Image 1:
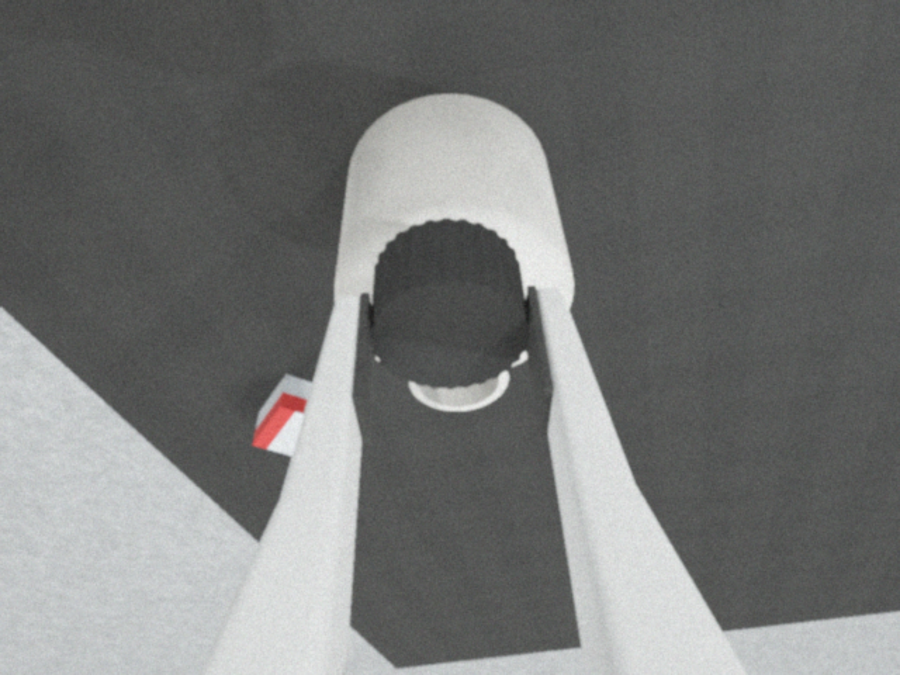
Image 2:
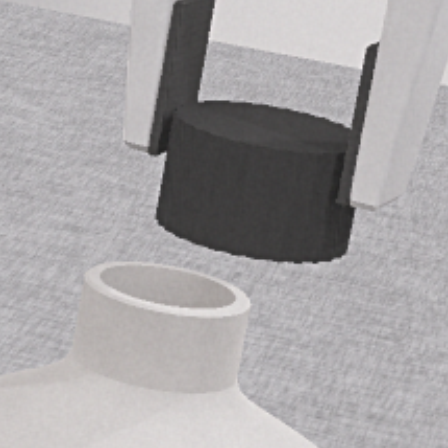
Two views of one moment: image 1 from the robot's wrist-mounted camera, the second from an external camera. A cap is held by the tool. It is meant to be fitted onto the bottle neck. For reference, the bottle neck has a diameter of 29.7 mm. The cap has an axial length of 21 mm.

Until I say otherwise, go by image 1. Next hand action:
Shift the cap 2 mm to the right and 44 mm away from the viewer. Then slide it straight on.
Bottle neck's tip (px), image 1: [458, 382]
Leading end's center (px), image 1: [447, 276]
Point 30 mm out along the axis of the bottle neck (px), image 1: [463, 471]
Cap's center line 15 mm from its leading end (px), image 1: [449, 320]
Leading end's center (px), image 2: [250, 233]
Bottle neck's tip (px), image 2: [167, 286]
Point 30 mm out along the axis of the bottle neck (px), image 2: [196, 124]
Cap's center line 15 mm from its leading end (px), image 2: [264, 157]
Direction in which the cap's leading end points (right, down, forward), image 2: [-0.12, 0.95, 0.27]
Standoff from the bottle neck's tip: 1 mm
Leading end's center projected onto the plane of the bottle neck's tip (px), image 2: [249, 240]
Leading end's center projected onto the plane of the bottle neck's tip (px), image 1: [447, 272]
